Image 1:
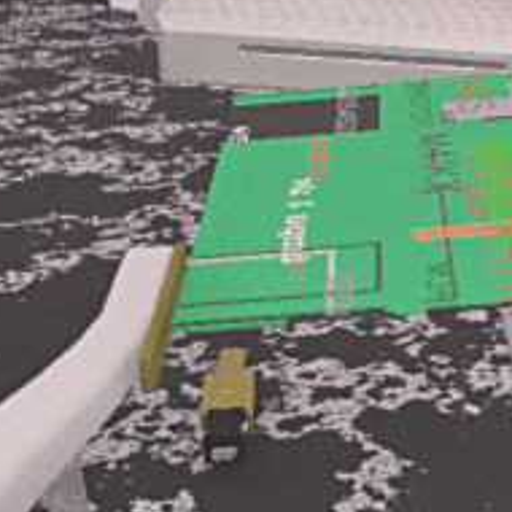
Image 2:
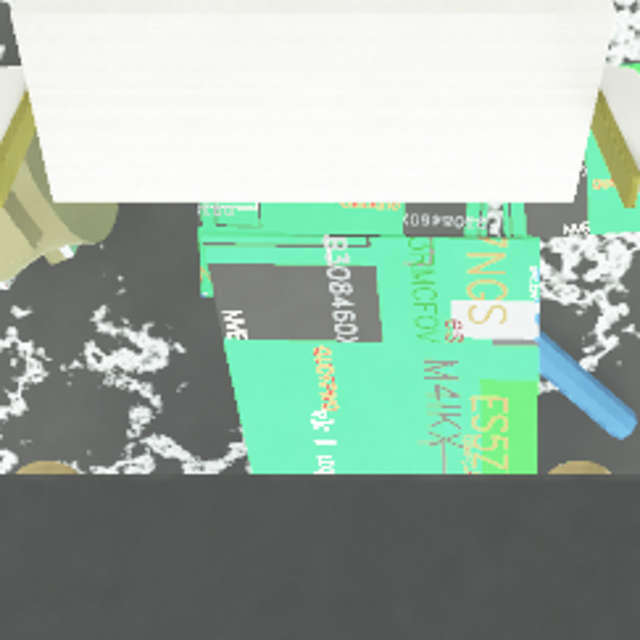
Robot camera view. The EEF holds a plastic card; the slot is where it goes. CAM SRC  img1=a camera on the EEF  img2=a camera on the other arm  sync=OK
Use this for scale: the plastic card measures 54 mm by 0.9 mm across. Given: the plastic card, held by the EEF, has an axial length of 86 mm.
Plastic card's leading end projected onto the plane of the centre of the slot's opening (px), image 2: [369, 185]
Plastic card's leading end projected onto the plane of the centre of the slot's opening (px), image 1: [379, 59]
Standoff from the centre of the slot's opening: 12 mm

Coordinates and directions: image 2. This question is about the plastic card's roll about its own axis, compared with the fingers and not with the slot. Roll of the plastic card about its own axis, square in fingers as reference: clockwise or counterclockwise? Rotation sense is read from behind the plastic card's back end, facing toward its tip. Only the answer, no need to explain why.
Counterclockwise
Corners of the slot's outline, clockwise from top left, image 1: [243, 45], [503, 63], [502, 70], [243, 52]
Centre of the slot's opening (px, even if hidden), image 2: [358, 185]
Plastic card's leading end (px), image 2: [366, 235]
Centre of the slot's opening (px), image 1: [372, 58]
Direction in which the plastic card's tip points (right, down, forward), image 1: [-0.01, -0.48, 0.88]
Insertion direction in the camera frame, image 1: [0.09, -0.57, 0.81]

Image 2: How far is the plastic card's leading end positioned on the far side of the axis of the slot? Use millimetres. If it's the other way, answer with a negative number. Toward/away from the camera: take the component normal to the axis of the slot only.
0
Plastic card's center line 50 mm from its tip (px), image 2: [387, 436]

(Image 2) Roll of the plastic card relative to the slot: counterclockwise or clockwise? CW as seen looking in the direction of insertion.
Counterclockwise
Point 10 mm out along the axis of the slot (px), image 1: [366, 80]
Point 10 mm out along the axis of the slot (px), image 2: [357, 229]

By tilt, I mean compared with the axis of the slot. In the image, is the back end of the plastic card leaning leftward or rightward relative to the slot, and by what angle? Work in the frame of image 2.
Rightward, 6°

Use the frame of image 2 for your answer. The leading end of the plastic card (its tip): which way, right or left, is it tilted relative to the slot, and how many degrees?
Left, 6°
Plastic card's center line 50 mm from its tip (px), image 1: [375, 195]
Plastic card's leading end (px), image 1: [373, 85]

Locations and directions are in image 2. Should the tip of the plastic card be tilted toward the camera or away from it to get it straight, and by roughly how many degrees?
Toward the camera, 7°

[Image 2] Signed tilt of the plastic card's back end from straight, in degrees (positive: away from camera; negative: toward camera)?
-7°

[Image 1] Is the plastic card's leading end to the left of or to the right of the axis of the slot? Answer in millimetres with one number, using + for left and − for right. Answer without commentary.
-2
